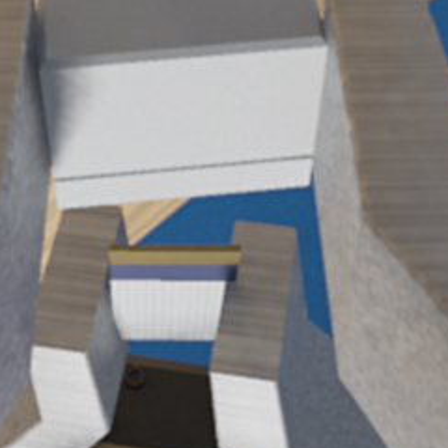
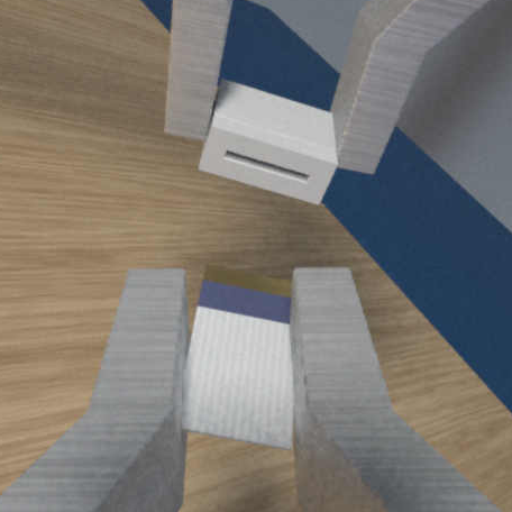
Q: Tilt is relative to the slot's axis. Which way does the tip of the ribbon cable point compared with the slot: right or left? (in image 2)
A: Right

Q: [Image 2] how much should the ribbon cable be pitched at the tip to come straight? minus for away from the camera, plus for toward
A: -6°

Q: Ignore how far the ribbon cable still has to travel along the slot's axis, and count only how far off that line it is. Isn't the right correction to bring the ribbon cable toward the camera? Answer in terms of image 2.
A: Yes

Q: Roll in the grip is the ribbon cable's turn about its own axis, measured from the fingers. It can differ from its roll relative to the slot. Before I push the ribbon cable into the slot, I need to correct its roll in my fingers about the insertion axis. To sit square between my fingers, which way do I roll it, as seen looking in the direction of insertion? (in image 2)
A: Counterclockwise

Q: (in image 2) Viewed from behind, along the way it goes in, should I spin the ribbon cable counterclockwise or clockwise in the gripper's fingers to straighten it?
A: counterclockwise

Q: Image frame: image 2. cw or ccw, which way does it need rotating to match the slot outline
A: cw

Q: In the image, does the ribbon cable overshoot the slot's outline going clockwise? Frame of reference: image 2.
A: No.

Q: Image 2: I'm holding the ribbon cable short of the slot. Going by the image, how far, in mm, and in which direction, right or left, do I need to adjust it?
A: 1.3 mm, right
